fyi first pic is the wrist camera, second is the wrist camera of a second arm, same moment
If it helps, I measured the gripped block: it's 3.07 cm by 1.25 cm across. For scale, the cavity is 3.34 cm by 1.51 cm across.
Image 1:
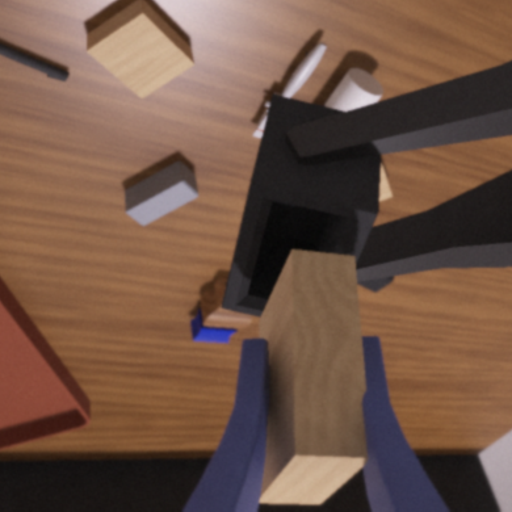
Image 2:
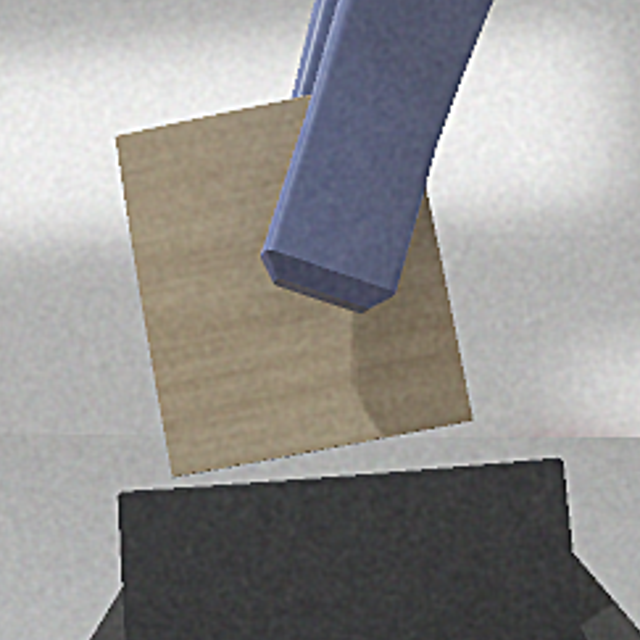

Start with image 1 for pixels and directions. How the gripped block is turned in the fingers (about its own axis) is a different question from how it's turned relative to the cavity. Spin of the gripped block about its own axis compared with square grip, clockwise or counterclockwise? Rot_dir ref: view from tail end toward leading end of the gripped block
clockwise
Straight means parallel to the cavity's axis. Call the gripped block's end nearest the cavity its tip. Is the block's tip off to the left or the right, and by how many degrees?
The left, 9°
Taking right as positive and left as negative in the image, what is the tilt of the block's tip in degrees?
-9°
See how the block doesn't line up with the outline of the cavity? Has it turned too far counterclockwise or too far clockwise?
clockwise
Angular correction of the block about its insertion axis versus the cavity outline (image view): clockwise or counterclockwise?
counterclockwise
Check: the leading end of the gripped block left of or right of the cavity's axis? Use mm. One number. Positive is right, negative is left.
3.1
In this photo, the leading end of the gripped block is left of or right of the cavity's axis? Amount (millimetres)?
right, 3.1 mm
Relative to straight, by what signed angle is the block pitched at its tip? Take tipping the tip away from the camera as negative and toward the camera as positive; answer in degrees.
+8°
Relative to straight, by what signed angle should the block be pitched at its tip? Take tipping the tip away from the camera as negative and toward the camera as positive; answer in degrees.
-8°
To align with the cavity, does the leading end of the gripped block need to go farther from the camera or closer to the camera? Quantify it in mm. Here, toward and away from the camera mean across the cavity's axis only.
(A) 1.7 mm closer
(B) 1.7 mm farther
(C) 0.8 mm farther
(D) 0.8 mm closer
A
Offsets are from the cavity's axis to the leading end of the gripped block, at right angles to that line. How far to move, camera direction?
1.7 mm toward the camera.
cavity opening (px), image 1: (292, 266)
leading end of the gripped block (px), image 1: (303, 289)
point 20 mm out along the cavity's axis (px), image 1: (278, 351)
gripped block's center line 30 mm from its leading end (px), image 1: (308, 444)
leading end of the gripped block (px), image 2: (325, 448)
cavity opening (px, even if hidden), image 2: (341, 491)
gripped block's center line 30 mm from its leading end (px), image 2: (273, 174)
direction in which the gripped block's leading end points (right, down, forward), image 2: [0.19, 0.98, -0.07]
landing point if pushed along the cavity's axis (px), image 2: (328, 488)
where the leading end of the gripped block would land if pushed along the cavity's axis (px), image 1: (306, 273)
